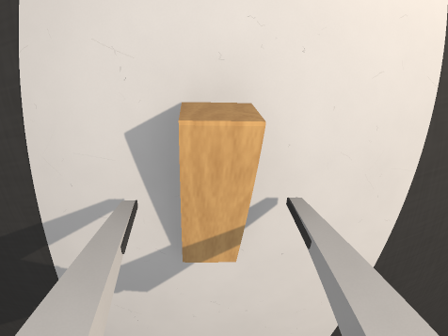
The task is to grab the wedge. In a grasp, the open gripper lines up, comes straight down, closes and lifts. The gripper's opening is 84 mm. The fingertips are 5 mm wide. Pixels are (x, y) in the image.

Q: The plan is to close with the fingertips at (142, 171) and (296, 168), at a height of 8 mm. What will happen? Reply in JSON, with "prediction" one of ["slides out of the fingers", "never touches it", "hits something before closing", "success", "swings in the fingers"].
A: {"prediction": "success"}
